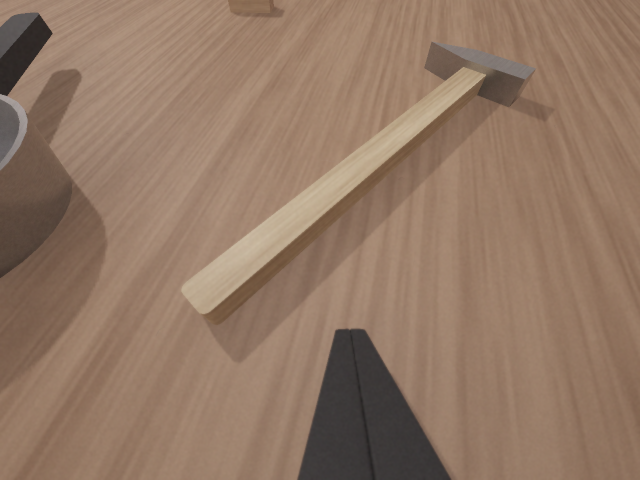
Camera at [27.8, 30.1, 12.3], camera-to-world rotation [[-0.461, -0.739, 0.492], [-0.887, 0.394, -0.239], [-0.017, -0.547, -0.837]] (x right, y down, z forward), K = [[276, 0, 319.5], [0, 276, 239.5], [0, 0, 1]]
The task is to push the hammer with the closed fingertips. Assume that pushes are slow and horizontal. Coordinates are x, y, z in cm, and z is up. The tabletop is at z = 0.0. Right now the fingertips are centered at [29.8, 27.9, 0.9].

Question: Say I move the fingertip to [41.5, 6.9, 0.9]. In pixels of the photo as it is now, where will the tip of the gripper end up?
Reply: [503, 75]

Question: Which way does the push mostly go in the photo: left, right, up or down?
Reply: up

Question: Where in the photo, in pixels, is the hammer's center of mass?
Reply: [466, 86]

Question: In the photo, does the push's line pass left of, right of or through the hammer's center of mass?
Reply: Right of it

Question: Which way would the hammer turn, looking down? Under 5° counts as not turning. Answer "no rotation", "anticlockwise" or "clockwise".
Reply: anticlockwise
